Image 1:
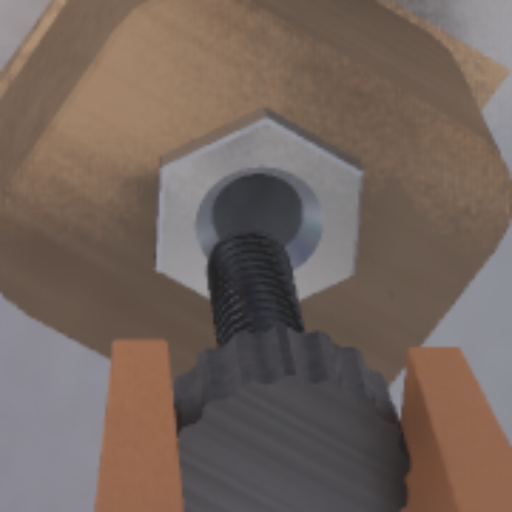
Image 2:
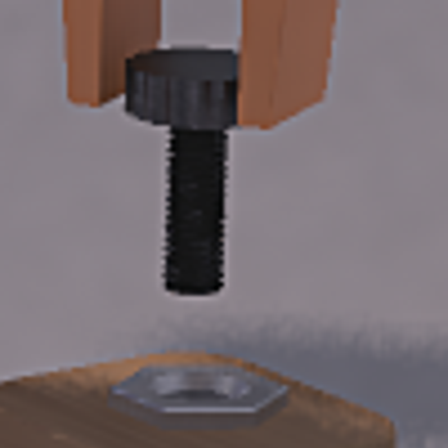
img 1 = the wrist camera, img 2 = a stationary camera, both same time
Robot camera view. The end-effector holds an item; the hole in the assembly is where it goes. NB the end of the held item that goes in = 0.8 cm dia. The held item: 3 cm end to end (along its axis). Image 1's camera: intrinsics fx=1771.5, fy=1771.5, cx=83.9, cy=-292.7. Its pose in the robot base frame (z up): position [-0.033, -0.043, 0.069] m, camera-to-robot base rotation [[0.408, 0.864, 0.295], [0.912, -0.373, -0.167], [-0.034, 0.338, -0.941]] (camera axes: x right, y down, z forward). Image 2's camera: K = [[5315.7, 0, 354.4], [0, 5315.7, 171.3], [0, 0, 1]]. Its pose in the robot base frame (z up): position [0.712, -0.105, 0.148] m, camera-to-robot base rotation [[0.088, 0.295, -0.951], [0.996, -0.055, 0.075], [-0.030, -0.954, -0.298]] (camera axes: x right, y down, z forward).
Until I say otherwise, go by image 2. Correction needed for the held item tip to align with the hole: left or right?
Right
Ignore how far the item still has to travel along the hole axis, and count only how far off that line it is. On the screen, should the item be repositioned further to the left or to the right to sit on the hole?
It should be repositioned further to the right.
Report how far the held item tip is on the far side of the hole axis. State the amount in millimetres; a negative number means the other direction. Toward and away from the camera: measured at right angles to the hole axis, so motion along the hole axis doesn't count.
3.7
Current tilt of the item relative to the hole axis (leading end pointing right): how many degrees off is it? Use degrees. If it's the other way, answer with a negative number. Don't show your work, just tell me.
0
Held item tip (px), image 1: [247, 265]
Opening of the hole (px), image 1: [259, 224]
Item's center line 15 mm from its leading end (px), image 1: [266, 365]
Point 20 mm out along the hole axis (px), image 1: [284, 347]
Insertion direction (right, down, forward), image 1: [-0.01, -0.26, 0.96]
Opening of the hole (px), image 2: [199, 386]
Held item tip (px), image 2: [192, 288]
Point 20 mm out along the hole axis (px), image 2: [204, 235]
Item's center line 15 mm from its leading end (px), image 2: [196, 175]
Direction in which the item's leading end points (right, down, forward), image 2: [-0.04, 0.97, 0.24]
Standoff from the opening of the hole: 11.9 mm
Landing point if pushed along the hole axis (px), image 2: [189, 377]
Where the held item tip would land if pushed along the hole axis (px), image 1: [235, 197]
